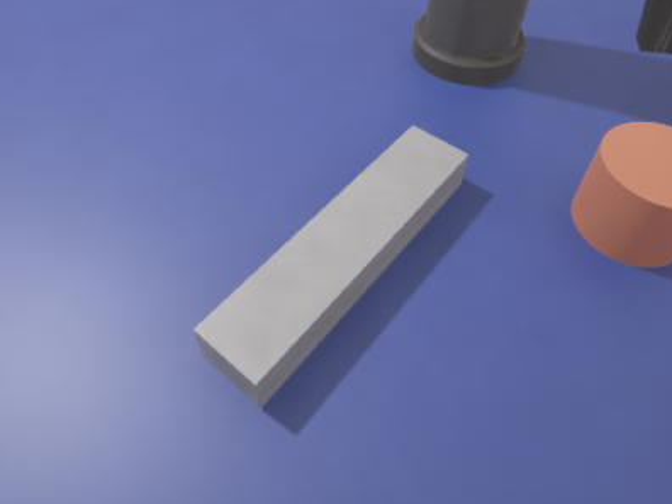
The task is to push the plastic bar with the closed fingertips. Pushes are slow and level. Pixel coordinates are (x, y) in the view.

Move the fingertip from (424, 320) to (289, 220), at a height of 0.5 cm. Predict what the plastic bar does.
It slides, and turns clockwise by about 40° (seen from above).
